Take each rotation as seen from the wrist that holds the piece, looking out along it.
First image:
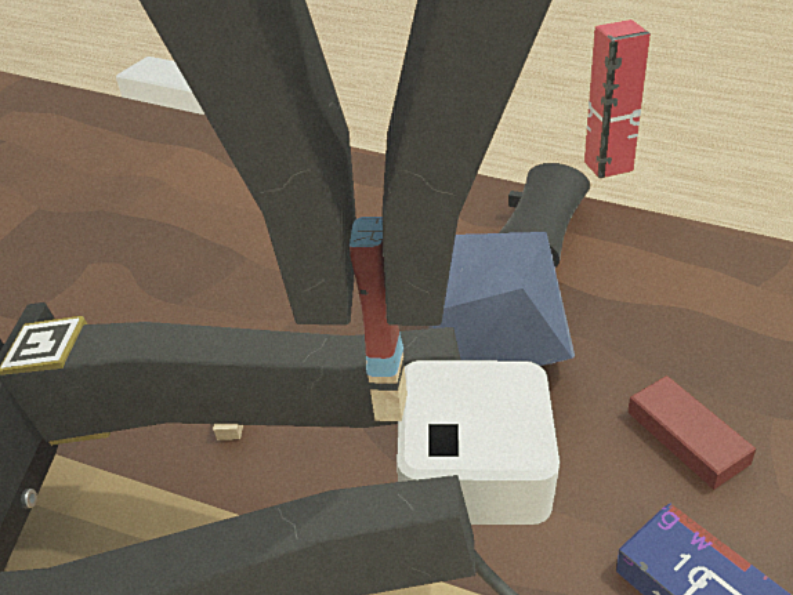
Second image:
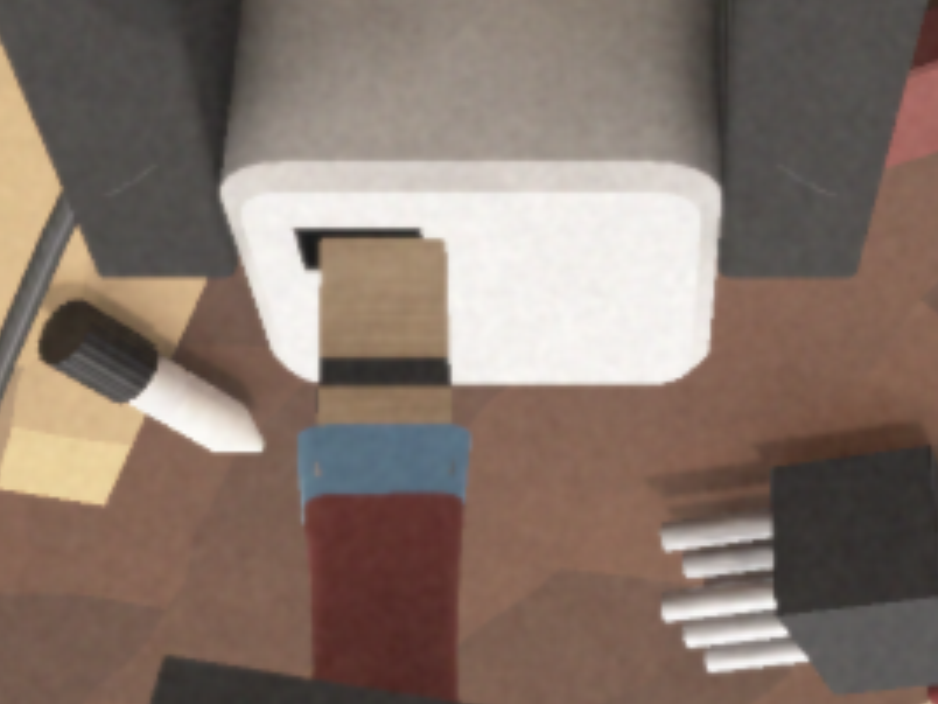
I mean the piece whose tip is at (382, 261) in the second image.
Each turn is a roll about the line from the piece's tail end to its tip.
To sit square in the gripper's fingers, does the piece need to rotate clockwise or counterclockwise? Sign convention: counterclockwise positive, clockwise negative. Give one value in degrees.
+7

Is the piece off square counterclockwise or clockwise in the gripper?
clockwise

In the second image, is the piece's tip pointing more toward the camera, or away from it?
away
